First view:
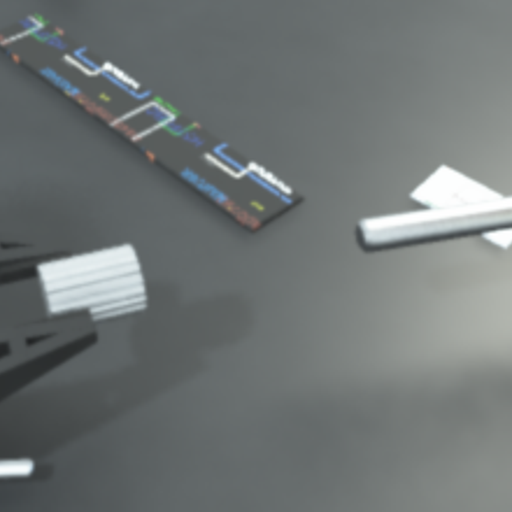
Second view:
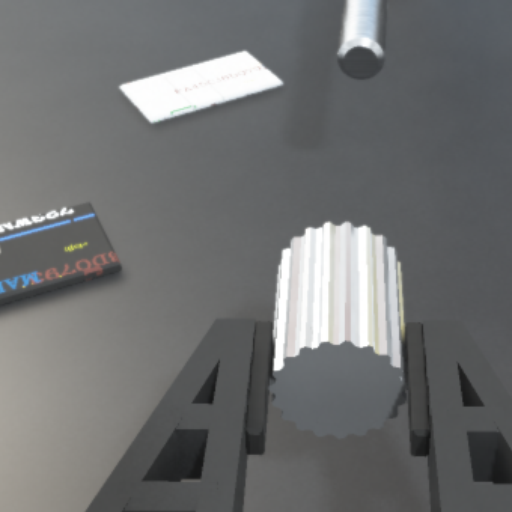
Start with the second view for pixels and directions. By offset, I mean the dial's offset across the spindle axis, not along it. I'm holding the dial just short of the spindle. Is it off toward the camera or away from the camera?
It's off away from the camera.

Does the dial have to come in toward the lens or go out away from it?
in

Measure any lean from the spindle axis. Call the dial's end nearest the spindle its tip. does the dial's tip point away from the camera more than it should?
no

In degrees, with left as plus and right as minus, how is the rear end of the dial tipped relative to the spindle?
-3°

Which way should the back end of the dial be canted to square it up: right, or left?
It should be canted left.
